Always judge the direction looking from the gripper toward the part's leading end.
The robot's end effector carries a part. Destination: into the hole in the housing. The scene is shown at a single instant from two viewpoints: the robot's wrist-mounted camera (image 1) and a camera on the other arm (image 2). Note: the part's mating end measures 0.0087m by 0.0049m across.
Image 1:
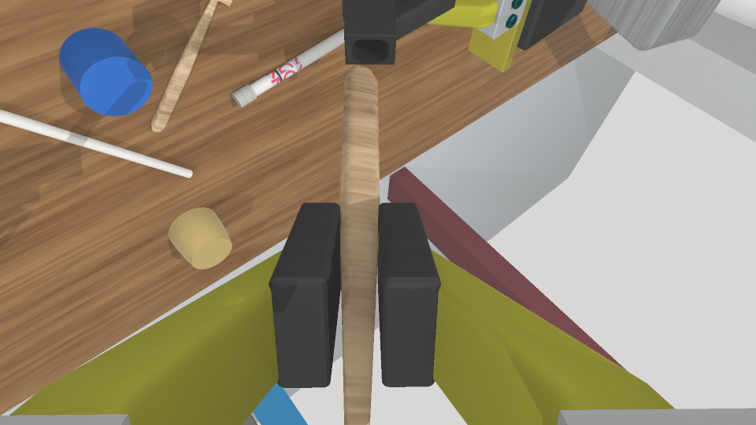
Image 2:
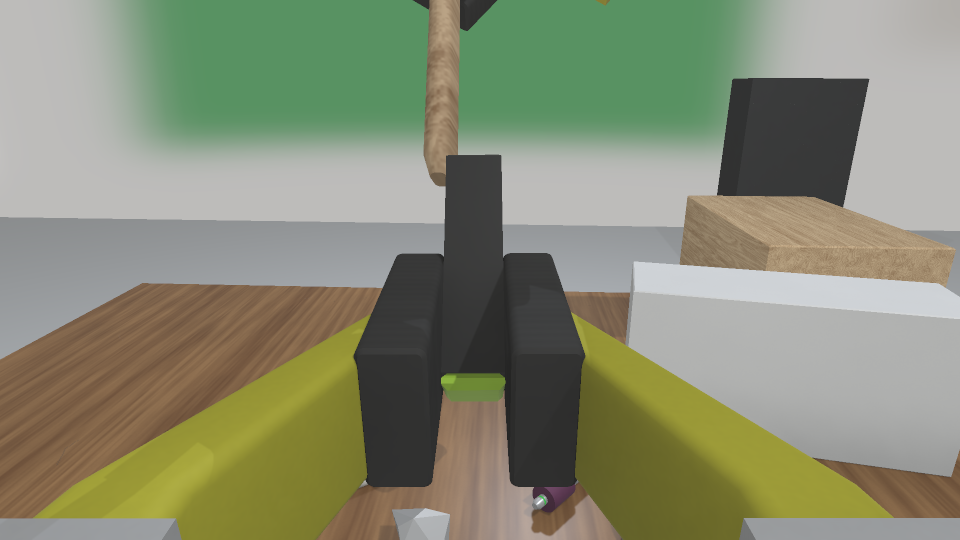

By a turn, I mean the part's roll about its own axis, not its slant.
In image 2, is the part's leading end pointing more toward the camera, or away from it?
toward

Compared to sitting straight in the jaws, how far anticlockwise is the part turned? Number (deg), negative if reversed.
-16
